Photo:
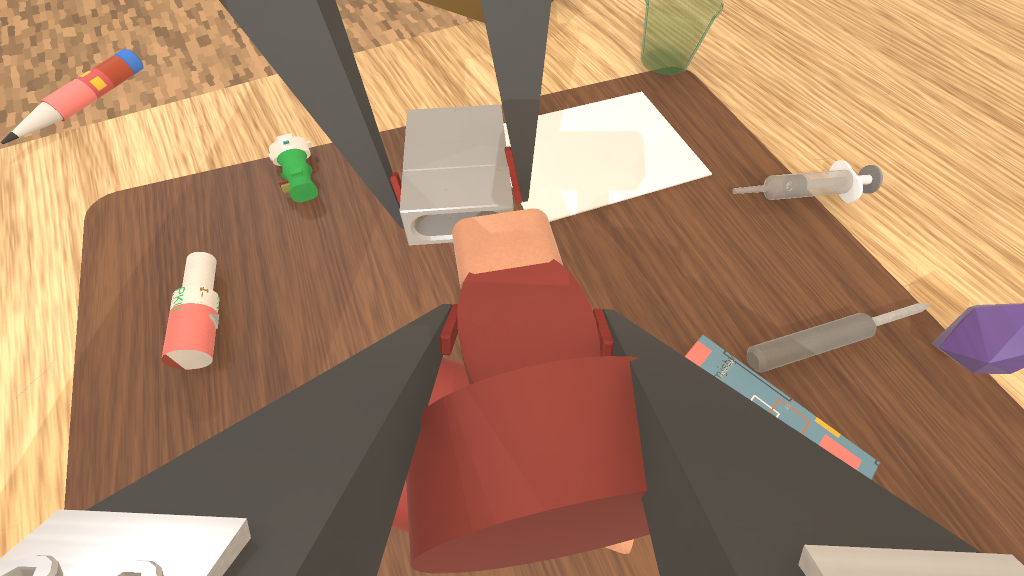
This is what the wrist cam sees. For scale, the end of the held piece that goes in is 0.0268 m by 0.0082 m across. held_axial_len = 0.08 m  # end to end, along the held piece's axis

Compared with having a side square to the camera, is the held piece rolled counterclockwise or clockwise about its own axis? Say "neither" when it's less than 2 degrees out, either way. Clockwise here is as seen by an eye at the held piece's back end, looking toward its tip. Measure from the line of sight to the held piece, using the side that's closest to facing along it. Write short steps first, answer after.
Across its tip, its midline runs from (454, 230) to (543, 216)
Square to the camera, that would run from (455, 234) to (543, 212)
So it's rolled about 7° clockwise
Answer: Clockwise

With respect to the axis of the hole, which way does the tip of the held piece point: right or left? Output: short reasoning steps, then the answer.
Tip at (499, 223)
50 mm back along its center line: (538, 386)
If it were straight, that would be at (515, 390)
The difference has a component of 23.2 px right
At about 4.62 px/mm, that's 23.2 / 4.62 = 5.0 mm
Its back end leans asin(5.0 / 50) = 6° that way, so its tip points left
Answer: Left

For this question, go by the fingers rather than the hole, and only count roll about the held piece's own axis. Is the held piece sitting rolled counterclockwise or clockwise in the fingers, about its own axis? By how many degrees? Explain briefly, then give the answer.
Across its tip, its midline runs from (454, 230) to (543, 216)
Square in the fingers, that would run from (454, 229) to (543, 217)
So it's rolled about 1° counterclockwise
Answer: Counterclockwise, 1 degree

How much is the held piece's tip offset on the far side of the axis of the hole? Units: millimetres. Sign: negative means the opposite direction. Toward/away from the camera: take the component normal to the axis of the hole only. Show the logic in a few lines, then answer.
Tip at (499, 223), hole at (459, 226)
Gap along the axis ≈ 12.7 mm
Pushed straight in, it lands at (496, 192)
Its miss has a component of 32.0 px toward the camera
Scale that way ≈ 2.41 px/mm
Offset = 32.0 / 2.41 = 13.3 mm
Answer: -13.3

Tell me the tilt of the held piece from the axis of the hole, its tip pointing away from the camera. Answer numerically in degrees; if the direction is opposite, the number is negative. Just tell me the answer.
1

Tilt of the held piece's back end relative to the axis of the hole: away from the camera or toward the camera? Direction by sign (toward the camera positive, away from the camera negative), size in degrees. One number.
1

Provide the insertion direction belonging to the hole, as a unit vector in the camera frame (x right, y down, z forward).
[-0.08, -0.80, 0.59]

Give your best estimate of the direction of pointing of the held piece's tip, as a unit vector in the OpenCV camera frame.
[-0.18, -0.78, 0.59]

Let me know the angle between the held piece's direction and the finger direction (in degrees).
35 degrees

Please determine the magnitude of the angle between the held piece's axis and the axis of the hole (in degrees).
6 degrees

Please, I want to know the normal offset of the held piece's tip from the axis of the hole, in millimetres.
17.8 mm
